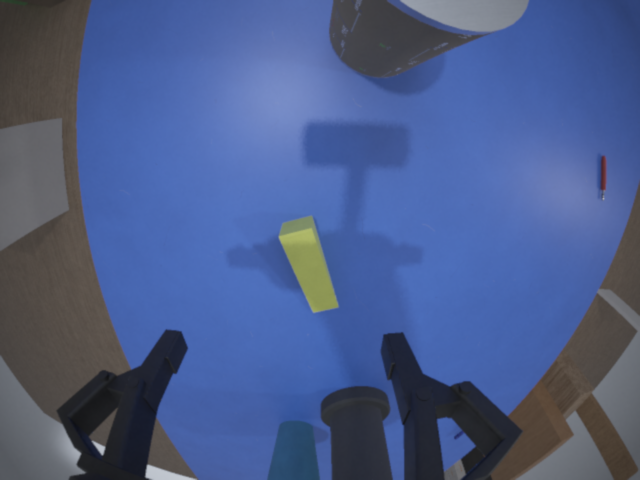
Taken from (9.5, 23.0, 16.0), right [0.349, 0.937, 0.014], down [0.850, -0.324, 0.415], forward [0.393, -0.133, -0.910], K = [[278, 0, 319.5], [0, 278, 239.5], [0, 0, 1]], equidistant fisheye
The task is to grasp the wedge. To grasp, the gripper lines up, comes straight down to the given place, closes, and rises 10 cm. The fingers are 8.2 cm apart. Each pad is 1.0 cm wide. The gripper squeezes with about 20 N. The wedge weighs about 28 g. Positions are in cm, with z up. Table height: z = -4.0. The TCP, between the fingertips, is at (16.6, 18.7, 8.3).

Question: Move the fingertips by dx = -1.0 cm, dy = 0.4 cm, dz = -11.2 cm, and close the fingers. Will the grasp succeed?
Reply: No.

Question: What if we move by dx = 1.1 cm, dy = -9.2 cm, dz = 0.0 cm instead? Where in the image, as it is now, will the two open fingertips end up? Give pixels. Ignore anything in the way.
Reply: (96, 370) and (208, 394)

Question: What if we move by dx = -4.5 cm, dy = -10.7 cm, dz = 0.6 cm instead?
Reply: (27, 309) and (114, 330)

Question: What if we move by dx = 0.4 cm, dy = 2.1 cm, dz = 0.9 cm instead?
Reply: (225, 353) and (439, 347)

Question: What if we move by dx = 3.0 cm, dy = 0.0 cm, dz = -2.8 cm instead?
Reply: (233, 341) and (383, 340)

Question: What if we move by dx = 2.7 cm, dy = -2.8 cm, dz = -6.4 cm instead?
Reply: (210, 309) and (330, 311)

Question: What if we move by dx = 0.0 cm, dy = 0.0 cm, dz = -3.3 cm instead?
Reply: (207, 296) and (369, 295)

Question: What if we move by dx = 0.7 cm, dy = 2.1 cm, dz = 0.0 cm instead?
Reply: (231, 342) and (431, 337)

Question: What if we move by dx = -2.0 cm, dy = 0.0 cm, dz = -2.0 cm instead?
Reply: (177, 277) and (361, 277)
